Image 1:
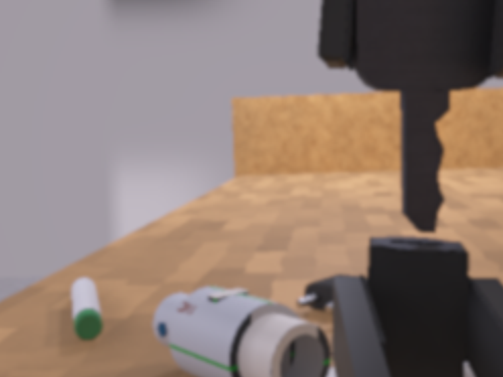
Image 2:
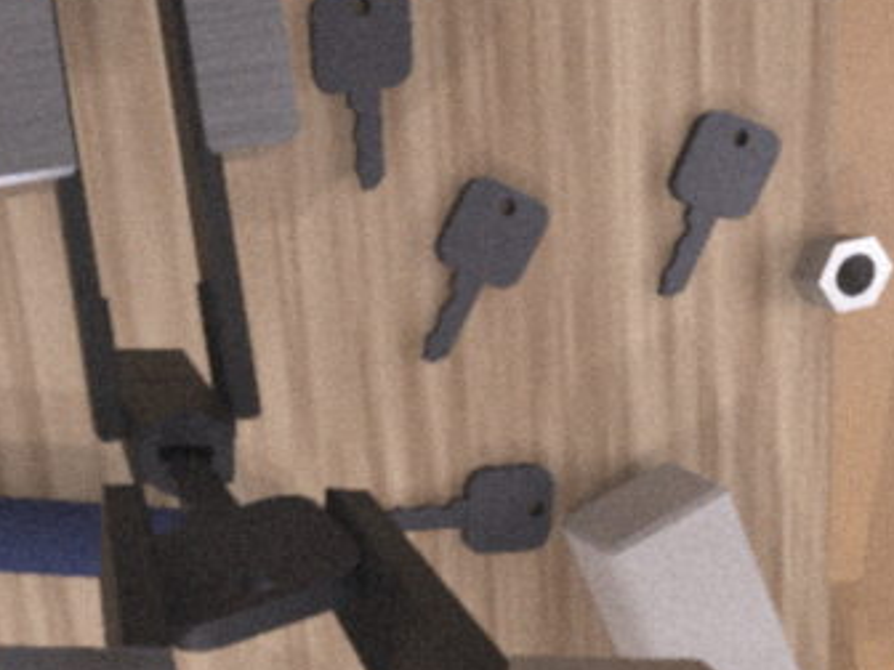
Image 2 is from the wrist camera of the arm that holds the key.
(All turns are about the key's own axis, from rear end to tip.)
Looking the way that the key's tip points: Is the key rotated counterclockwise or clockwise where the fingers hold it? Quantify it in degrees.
19° counterclockwise
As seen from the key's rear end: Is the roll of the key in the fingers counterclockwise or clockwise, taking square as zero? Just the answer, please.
counterclockwise
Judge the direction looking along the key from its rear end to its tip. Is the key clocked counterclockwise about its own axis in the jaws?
yes
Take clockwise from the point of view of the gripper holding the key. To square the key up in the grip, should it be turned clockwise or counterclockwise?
clockwise
